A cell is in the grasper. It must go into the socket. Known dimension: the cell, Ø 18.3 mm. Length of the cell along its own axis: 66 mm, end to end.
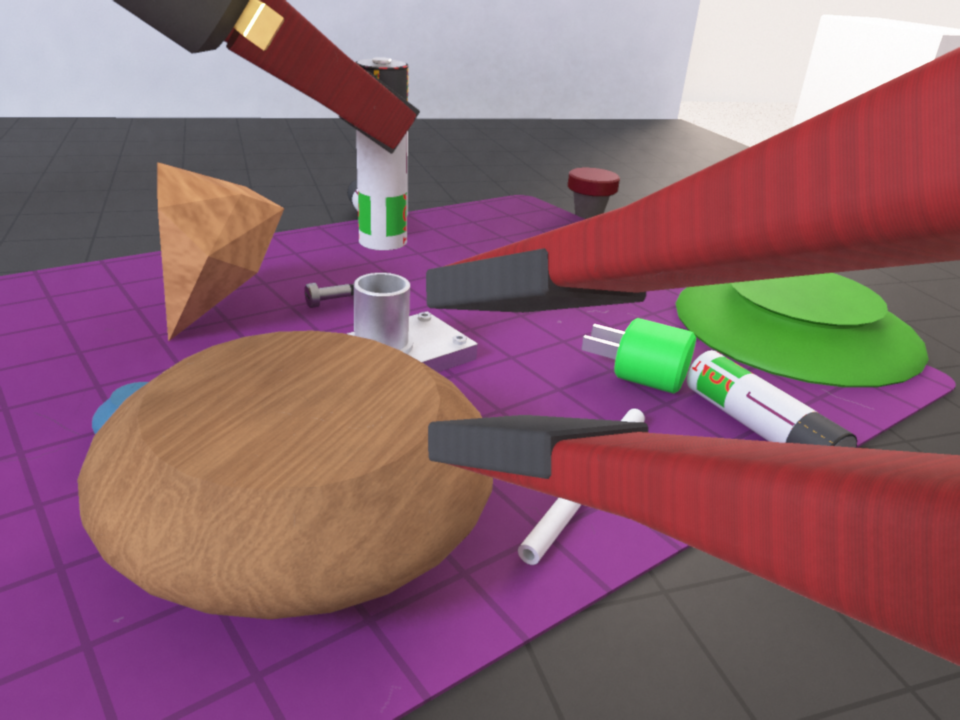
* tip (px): (383, 241)
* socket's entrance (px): (382, 283)
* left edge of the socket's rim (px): (357, 283)
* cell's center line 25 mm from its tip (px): (382, 177)
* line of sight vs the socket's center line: 66°

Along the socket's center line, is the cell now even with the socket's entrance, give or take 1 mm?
no
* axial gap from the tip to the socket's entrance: 18 mm
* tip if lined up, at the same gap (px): (382, 241)
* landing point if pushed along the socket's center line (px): (382, 284)

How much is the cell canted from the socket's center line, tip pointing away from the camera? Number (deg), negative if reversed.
+1

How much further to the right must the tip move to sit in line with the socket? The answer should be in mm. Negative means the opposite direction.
0

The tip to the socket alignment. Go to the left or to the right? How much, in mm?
0 mm
